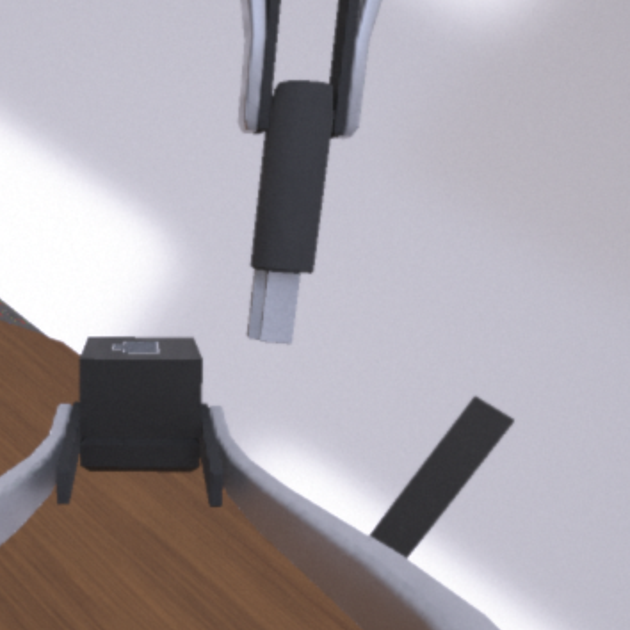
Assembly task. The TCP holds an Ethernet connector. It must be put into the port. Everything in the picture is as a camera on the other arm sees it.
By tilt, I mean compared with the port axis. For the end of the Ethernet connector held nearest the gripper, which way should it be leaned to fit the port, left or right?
left

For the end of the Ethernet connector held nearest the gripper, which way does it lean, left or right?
right

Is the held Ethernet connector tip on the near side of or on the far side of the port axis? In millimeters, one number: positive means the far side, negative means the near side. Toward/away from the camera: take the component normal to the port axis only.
9

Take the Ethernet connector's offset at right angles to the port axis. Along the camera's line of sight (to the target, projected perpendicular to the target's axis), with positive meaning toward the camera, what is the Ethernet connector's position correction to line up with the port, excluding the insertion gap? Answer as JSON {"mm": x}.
{"mm": 9}

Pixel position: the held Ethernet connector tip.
(272,339)

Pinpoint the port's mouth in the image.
(140,347)

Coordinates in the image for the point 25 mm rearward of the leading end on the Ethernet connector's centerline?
(286,223)

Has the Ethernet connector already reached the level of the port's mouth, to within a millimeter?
yes

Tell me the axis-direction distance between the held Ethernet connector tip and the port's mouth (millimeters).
1 mm

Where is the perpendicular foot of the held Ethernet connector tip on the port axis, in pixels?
(140,344)

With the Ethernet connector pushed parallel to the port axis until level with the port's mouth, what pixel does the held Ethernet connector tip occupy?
(272,342)
